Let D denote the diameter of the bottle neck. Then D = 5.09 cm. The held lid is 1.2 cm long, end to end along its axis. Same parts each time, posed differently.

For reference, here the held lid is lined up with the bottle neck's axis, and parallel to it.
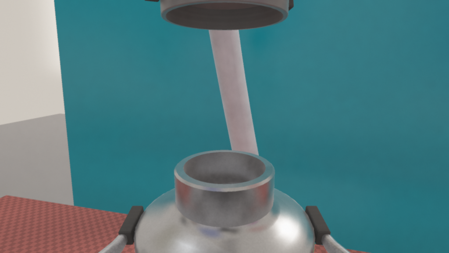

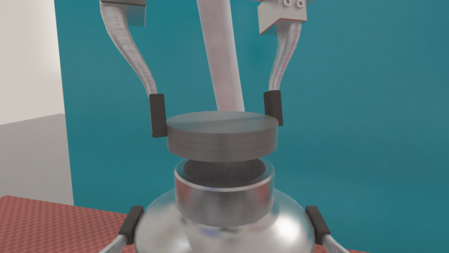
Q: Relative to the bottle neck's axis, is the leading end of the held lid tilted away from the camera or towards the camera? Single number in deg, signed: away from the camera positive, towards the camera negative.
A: 0
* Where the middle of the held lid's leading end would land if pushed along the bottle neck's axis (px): (222, 163)
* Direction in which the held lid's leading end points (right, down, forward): [0.00, 0.97, 0.22]

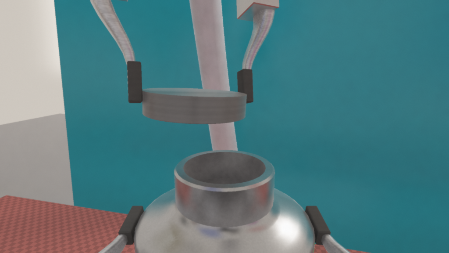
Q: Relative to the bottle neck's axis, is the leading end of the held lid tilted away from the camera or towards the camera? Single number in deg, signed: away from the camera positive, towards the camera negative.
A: 0
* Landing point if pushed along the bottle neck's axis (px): (196, 155)
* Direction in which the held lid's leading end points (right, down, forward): [-0.05, 0.98, 0.21]

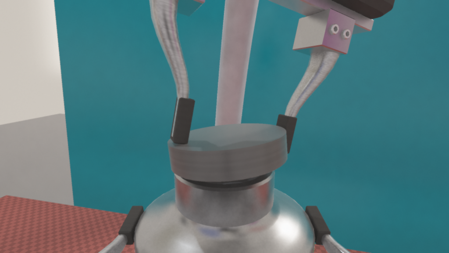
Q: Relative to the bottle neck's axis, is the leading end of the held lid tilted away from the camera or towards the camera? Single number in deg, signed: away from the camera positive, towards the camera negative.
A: -3
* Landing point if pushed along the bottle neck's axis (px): (228, 169)
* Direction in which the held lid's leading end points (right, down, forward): [0.10, 0.98, 0.17]

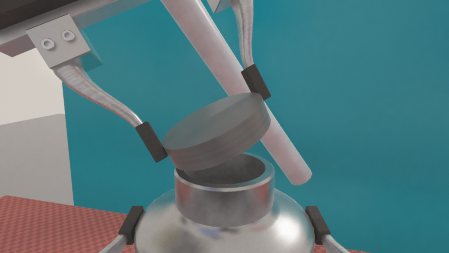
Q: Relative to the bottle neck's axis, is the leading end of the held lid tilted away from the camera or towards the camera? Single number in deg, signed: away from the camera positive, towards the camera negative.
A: 9
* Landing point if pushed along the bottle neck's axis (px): (220, 161)
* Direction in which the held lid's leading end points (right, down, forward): [0.40, 0.85, 0.34]

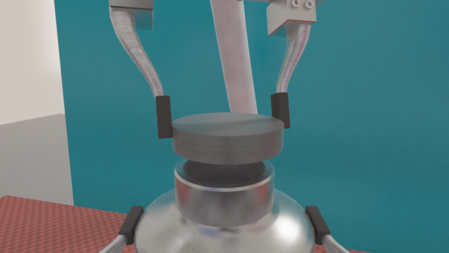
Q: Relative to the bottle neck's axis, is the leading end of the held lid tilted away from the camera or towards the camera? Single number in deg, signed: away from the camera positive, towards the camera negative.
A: 0
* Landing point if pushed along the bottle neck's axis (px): (227, 163)
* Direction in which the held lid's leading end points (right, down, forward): [0.00, 0.97, 0.22]

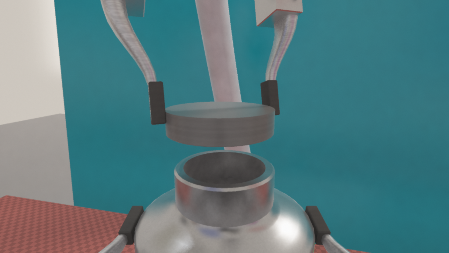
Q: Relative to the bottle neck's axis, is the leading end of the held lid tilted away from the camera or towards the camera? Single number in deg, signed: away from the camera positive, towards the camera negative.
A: 0
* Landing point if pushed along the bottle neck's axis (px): (220, 161)
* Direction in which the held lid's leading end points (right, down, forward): [0.00, 0.97, 0.22]

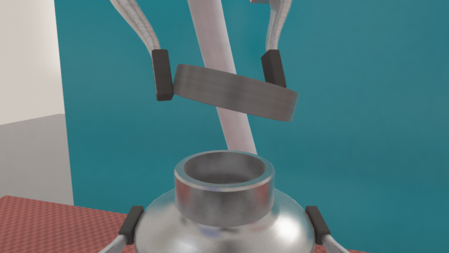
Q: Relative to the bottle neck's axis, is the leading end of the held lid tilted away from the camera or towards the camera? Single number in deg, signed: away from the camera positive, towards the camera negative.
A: -5
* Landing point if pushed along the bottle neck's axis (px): (230, 170)
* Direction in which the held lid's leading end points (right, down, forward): [-0.23, 0.96, 0.14]
